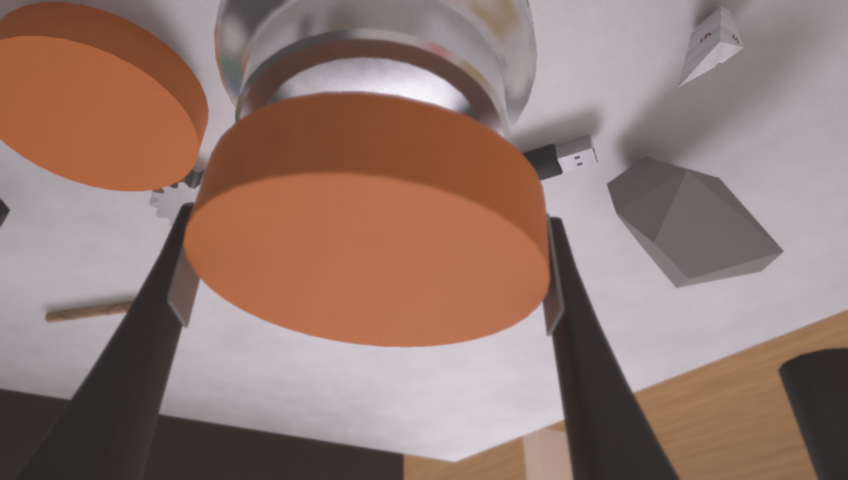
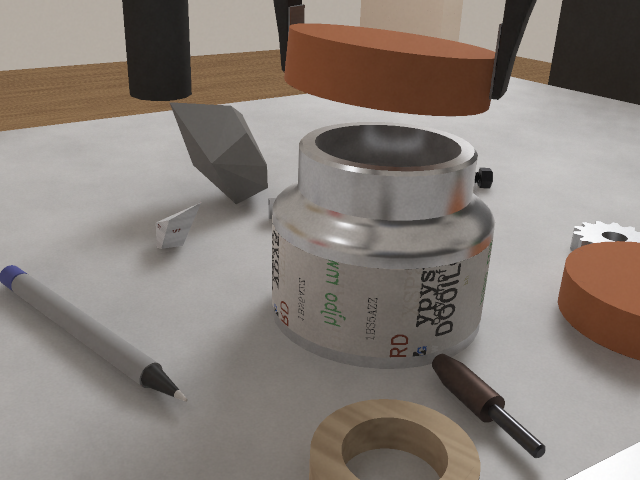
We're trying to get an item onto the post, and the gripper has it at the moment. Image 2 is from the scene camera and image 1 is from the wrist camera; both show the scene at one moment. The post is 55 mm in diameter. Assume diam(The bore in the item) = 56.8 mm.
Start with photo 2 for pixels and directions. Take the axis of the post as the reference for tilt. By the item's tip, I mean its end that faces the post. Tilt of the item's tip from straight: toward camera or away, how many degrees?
Toward, 2°
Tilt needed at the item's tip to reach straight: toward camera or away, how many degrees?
Away, 2°
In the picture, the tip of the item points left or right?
left
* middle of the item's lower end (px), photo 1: [378, 211]
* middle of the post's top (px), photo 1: [373, 149]
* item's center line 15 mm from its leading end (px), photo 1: [368, 282]
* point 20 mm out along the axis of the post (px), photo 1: [367, 229]
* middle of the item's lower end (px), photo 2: [386, 91]
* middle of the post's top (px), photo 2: [387, 143]
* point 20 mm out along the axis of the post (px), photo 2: [392, 78]
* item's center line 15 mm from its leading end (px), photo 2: [394, 39]
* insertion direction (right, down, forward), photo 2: [-0.03, 0.91, 0.41]
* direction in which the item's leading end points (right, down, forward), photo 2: [-0.12, 0.92, 0.38]
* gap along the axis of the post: 16 mm
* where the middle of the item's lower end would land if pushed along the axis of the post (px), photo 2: [382, 143]
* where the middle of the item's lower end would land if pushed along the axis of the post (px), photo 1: [381, 148]
